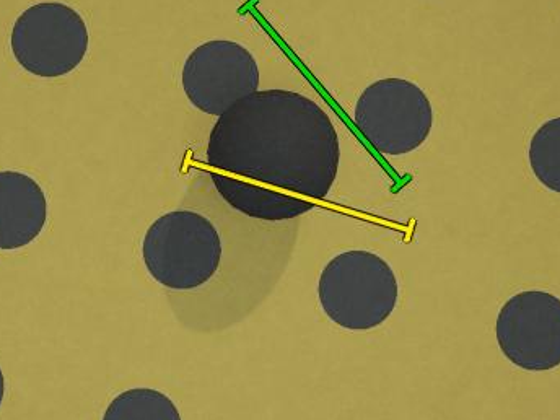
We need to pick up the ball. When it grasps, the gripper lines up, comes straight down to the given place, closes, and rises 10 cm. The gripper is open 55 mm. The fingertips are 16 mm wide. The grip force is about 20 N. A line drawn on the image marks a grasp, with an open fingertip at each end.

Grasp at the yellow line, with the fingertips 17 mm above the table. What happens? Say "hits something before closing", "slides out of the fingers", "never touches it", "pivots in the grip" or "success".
success
